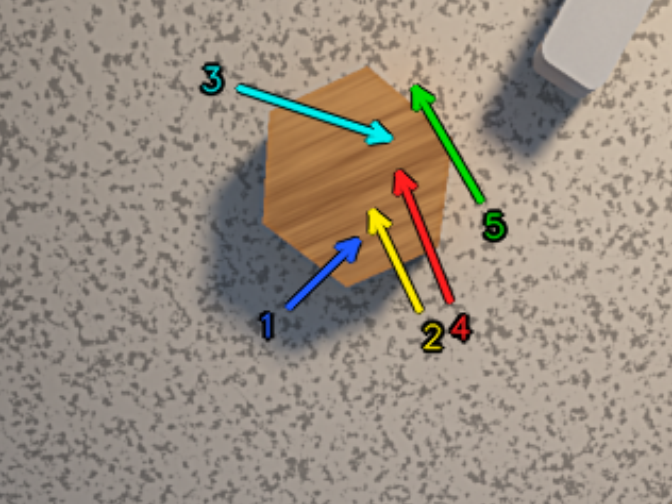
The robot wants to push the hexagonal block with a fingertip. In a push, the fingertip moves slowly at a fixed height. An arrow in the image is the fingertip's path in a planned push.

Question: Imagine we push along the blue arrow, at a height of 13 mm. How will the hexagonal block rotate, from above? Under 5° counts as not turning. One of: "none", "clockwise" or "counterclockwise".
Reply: counterclockwise
